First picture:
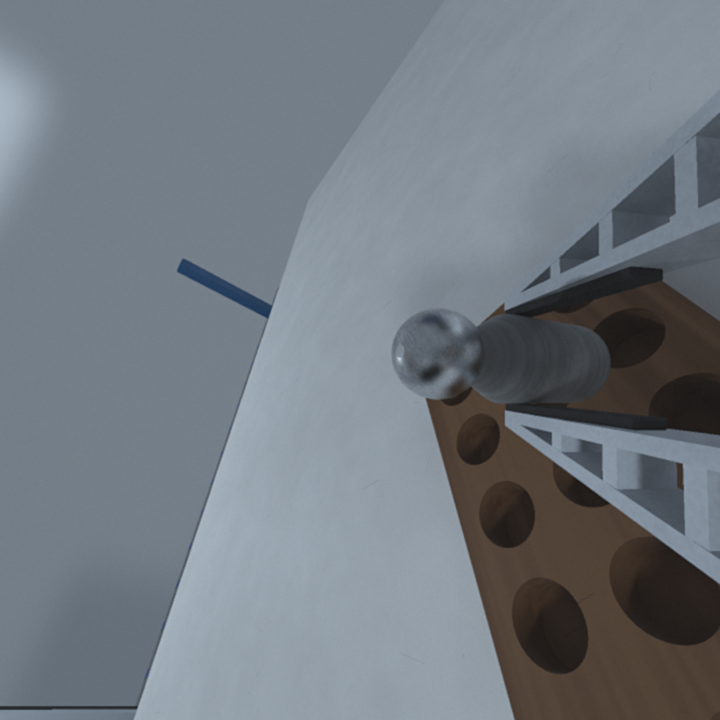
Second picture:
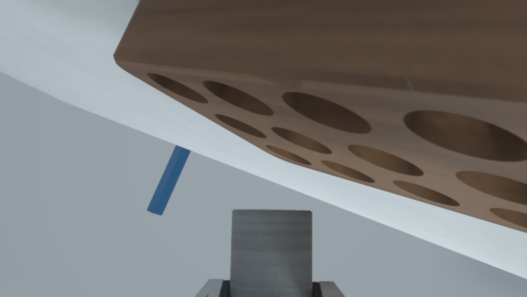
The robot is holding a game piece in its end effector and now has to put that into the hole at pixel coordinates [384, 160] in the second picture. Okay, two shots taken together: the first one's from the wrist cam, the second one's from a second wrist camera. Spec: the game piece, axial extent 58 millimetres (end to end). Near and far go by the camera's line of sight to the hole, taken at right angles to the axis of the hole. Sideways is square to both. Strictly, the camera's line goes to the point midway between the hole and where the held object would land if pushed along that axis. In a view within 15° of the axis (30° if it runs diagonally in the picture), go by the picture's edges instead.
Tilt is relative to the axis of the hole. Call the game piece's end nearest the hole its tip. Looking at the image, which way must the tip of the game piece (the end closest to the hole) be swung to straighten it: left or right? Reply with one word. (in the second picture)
right
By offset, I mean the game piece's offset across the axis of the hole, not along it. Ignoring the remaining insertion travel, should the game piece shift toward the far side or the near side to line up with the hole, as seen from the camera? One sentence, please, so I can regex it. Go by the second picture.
It should shift toward the far side.
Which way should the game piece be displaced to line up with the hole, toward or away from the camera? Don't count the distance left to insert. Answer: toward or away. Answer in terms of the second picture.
away
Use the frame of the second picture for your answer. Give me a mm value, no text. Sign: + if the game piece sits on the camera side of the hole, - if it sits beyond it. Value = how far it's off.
5
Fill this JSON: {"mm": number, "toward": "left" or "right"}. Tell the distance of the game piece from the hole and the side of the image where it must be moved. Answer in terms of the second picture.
{"mm": 23, "toward": "right"}
